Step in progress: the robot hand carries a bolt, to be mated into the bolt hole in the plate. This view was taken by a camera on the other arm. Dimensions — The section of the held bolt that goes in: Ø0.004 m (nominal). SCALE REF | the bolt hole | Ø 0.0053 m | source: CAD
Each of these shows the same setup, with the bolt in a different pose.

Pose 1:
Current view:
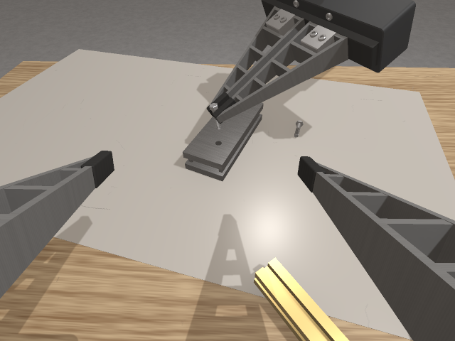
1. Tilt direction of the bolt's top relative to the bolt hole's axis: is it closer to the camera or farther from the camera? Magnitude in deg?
Farther, 5°

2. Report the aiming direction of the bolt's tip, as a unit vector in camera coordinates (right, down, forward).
[0.17, 0.71, 0.68]

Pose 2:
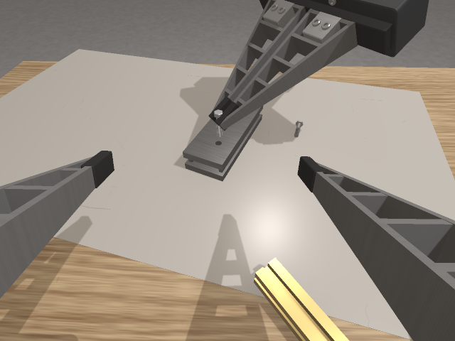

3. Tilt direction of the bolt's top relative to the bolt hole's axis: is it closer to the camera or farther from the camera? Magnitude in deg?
Farther, 1°

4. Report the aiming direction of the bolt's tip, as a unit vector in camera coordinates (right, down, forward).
[0.02, 0.68, 0.73]

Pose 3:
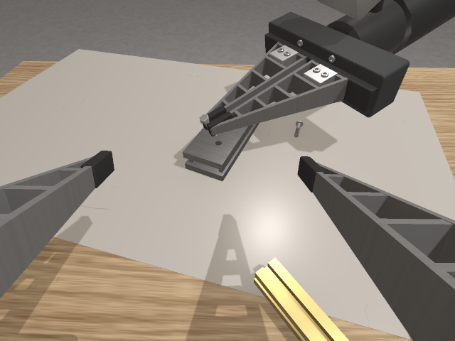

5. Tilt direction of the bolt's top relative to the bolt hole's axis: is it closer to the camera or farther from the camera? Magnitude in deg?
Closer, 12°

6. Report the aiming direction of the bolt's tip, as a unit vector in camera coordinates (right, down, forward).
[0.35, 0.44, 0.82]
